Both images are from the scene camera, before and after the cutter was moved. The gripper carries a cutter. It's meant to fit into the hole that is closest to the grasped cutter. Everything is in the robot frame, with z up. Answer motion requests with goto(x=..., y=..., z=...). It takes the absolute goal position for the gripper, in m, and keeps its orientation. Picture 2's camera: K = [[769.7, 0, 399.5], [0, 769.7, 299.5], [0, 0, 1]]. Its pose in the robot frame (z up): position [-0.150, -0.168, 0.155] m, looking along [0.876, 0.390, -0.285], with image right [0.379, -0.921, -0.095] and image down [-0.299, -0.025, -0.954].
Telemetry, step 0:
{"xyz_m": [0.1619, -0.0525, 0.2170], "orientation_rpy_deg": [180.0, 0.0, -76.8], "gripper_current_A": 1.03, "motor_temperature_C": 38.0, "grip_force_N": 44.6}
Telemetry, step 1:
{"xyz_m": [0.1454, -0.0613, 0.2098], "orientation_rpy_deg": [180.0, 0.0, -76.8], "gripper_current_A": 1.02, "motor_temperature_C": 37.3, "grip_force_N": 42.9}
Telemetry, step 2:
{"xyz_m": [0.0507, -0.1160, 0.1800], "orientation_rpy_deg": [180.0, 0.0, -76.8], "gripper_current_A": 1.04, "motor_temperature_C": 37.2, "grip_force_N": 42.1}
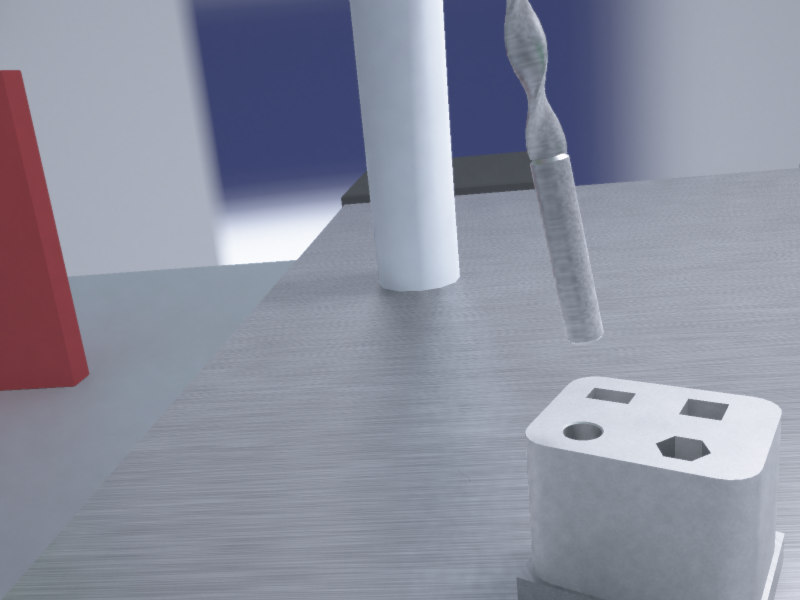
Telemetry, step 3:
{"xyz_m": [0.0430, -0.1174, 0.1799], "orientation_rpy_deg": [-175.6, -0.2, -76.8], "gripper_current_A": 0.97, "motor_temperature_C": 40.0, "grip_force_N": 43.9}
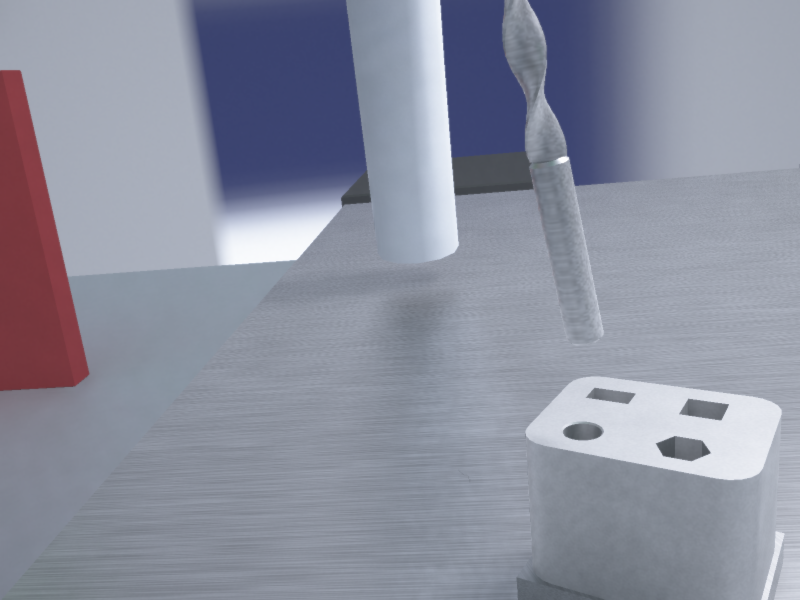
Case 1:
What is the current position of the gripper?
[0.0430, -0.1174, 0.1799]
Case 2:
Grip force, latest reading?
43.9 N
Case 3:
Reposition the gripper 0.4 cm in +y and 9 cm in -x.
goto(x=-0.0470, y=-0.1134, z=0.1799)
